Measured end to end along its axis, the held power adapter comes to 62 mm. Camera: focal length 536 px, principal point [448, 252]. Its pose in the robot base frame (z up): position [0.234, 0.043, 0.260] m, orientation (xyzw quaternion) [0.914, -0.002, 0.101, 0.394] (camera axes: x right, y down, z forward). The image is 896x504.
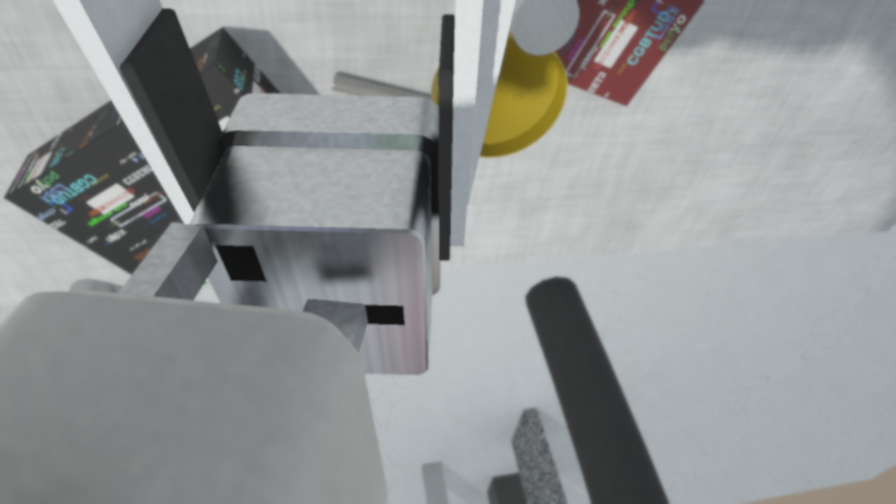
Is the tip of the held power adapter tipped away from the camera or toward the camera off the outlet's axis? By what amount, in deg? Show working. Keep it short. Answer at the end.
Tip at [287, 303]
20 mm back along its center line: [227, 435]
If it were straight, that would be at [248, 442]
The difference has a component of 2.0 px toward the camera
At about 3.41 px/mm, that's 2.0 / 3.41 = 0.6 mm
Its back end leans asin(0.6 / 20) = 2° that way, so its tip points away from the camera
Final answer: 2° away

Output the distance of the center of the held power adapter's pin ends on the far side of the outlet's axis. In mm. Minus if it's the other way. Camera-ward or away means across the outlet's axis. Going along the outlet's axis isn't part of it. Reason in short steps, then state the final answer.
Tip at [287, 303], outlet at [324, 313]
Gap along the axis ≈ 2.2 mm
Pushed straight in, it lands at [290, 291]
Its miss has a component of 15.0 px toward the camera
Scale that way ≈ 3.97 px/mm
Offset = 15.0 / 3.97 = 3.8 mm
Final answer: -3.8

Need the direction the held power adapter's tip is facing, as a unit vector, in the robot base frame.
[0.31, -0.03, -0.95]

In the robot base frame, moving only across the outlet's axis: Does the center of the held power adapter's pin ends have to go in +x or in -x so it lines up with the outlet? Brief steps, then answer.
Move right ≈ 5.5 mm, along [0.95, -0.25, 0.19]
Move away from the camera ≈ 3.8 mm, along [-0.24, -0.97, -0.08]
x: 5.5 × 0.95 + 3.8 × -0.24 = 4.3 mm
Final answer: +x

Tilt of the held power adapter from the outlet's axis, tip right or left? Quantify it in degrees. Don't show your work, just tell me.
7° right

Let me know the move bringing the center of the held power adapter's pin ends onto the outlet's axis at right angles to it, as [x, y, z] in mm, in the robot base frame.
[4.3, -5.0, 0.8]

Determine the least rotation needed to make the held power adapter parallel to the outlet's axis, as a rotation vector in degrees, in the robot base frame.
[3, 6, 1]

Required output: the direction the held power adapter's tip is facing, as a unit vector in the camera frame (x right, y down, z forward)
[0.12, -0.69, 0.72]

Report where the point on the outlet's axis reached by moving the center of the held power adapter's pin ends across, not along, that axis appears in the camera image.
[321, 325]
